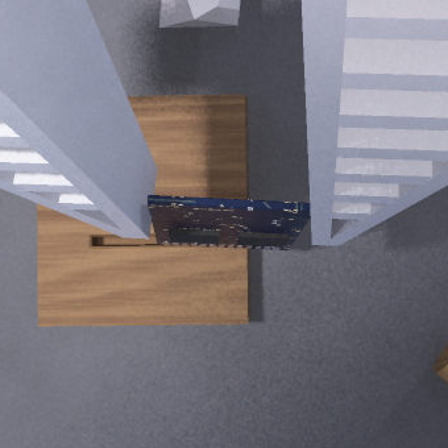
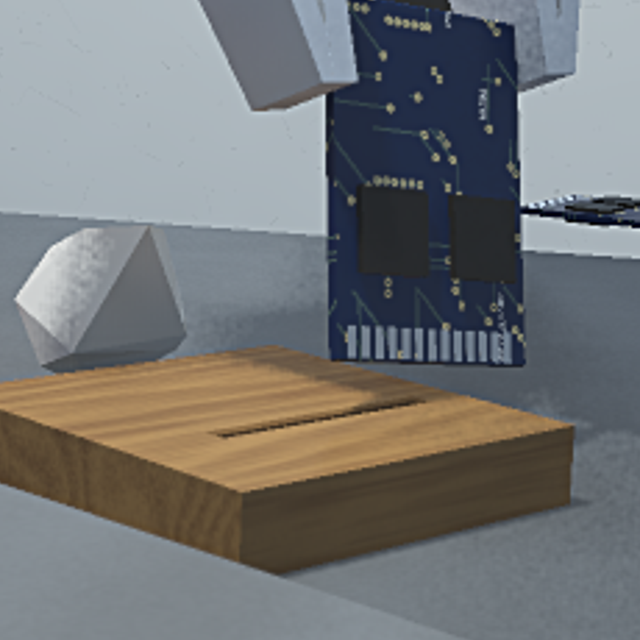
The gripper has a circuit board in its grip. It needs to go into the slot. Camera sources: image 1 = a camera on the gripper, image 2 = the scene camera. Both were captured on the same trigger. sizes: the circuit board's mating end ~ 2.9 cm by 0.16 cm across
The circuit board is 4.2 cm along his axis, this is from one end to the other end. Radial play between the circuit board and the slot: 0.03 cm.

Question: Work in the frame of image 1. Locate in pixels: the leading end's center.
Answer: (223, 244)
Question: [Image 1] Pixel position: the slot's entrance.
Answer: (155, 241)
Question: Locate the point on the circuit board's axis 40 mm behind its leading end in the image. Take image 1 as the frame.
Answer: (231, 206)
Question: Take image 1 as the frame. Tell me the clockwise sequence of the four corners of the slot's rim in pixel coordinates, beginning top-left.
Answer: (90, 236), (220, 235), (220, 245), (90, 246)
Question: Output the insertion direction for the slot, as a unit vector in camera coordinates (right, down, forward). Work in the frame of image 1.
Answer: [0.03, 0.03, 1.00]
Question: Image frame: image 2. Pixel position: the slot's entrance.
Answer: (322, 416)
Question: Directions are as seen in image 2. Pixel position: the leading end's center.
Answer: (431, 364)
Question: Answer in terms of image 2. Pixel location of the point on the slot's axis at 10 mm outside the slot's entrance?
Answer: (326, 328)
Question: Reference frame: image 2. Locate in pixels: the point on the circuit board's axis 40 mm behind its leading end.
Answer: (423, 27)
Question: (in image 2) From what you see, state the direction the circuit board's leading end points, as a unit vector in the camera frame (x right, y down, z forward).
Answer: [0.03, 0.99, -0.13]
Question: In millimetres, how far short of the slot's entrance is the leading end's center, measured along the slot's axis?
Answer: 4 mm
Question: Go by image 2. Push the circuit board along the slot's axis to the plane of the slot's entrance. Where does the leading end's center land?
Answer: (429, 399)
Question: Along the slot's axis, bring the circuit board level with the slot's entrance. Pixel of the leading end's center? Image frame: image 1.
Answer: (225, 242)
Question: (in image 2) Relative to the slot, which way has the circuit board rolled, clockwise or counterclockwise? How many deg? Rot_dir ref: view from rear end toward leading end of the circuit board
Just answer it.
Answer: Clockwise, 3°
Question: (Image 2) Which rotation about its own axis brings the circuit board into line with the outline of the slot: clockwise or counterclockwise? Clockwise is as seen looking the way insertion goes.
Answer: Counterclockwise
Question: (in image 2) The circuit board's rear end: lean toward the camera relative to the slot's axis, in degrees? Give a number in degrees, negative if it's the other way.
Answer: -16
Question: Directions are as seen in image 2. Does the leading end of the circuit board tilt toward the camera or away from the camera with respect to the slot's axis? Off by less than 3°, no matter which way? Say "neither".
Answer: Toward
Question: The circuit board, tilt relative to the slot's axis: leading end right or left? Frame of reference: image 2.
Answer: Right
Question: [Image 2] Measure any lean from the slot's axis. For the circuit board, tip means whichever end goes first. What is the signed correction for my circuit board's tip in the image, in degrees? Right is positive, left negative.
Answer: -4°
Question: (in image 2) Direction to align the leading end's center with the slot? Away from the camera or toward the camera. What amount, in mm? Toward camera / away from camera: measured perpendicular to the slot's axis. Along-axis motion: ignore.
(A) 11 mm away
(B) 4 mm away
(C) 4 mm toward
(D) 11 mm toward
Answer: D
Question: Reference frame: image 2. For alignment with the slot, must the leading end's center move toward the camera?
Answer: Yes
